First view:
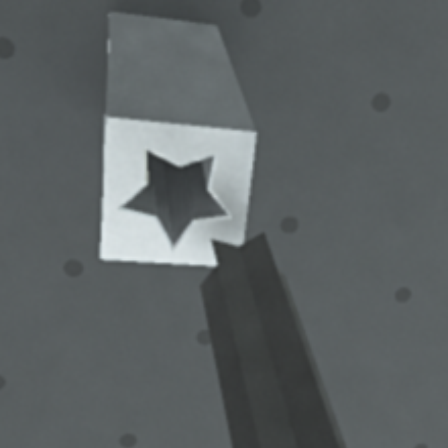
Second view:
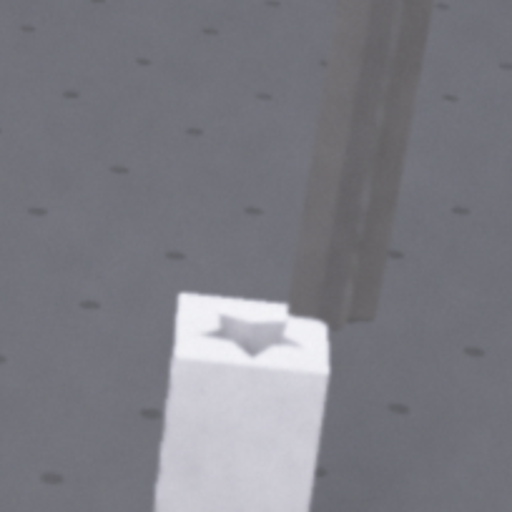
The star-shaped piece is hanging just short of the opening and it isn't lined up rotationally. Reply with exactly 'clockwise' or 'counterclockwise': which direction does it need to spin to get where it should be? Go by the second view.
clockwise
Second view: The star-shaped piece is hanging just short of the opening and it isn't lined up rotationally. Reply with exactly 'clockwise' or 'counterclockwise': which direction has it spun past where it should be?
counterclockwise
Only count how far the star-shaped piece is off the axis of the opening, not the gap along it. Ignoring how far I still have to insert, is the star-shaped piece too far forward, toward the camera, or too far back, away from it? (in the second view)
It's too far forward.
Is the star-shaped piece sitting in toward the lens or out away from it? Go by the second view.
in
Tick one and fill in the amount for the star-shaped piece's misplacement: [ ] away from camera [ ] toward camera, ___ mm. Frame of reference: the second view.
Toward camera, 6.4 mm
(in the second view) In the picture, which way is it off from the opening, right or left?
right
